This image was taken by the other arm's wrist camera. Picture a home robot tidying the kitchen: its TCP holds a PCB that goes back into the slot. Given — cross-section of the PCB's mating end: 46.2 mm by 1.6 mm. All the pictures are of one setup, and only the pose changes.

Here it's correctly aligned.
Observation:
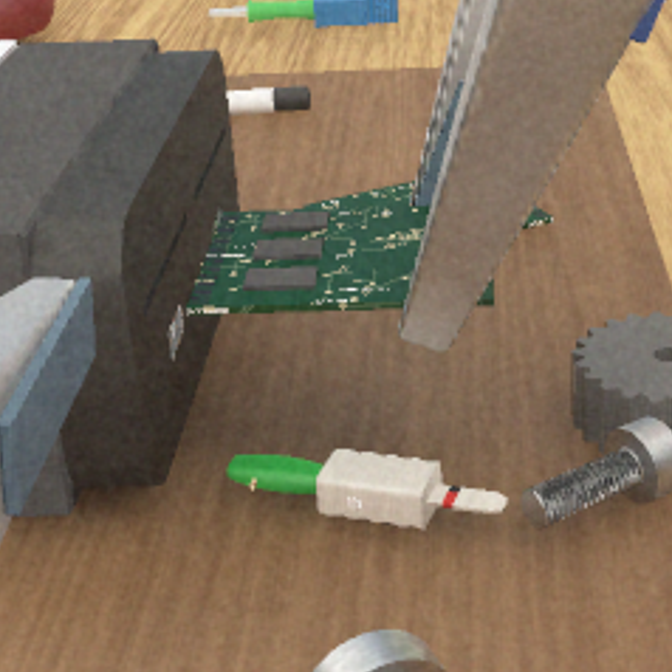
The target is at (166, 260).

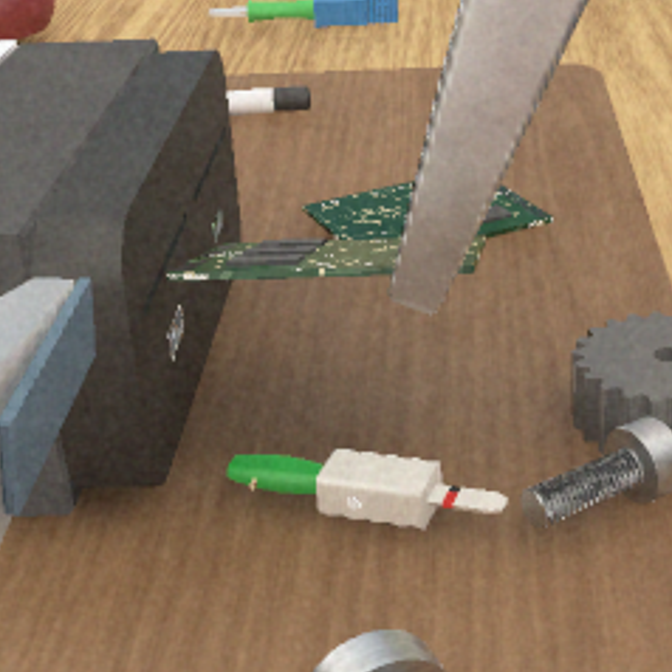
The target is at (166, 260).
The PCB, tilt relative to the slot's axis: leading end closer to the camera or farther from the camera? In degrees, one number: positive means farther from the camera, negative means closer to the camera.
3
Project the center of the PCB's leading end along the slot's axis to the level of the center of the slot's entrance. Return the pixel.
(169, 261)

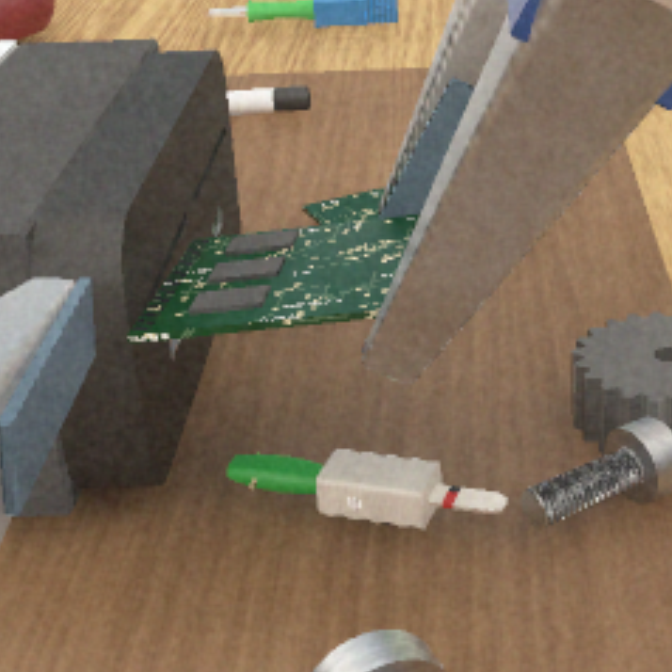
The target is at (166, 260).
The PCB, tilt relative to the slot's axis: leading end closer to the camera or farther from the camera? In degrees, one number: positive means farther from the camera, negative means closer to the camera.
7
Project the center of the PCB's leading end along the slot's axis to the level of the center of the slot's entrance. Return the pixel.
(152, 287)
